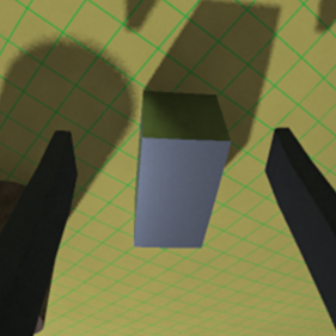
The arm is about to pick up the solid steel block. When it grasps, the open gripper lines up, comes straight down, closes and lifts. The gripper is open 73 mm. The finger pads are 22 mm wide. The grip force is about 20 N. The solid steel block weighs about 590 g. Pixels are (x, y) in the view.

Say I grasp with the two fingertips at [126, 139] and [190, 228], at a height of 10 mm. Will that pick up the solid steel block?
No
